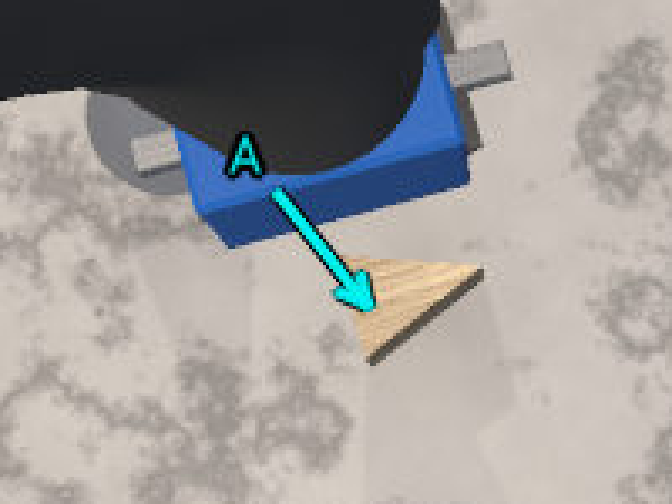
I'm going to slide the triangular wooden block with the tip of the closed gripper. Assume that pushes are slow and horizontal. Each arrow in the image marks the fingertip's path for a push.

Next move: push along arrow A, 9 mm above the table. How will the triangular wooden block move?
It slides, and turns counterclockwise by about 40° (seen from above).
